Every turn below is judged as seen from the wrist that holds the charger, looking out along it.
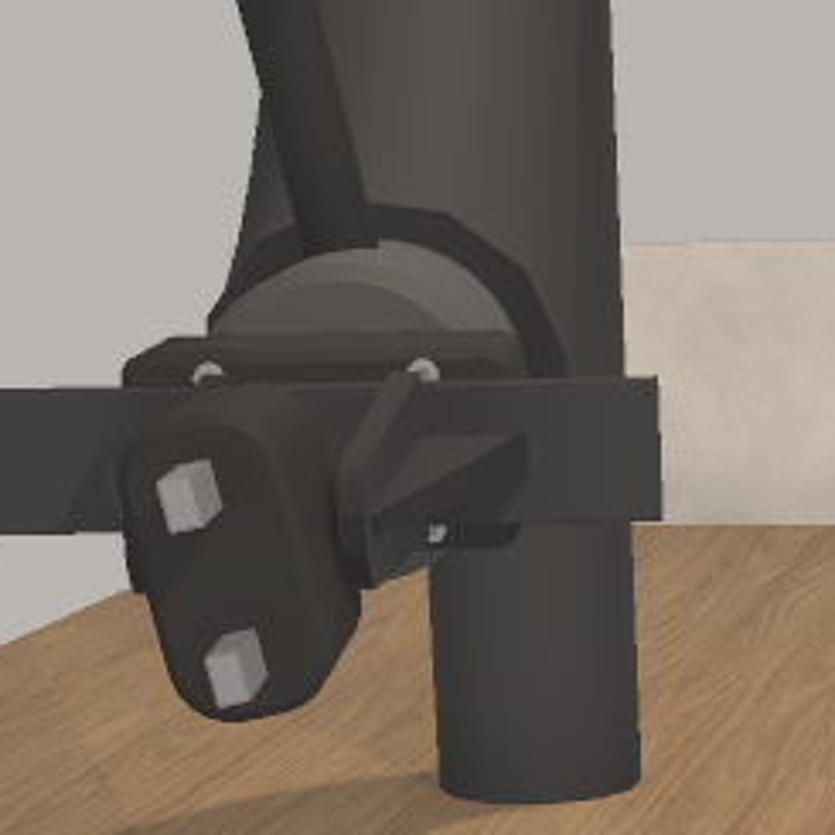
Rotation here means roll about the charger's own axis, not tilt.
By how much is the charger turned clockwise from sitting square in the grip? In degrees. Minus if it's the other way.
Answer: 11
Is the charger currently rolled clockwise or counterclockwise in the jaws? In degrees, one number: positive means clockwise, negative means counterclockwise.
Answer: 11
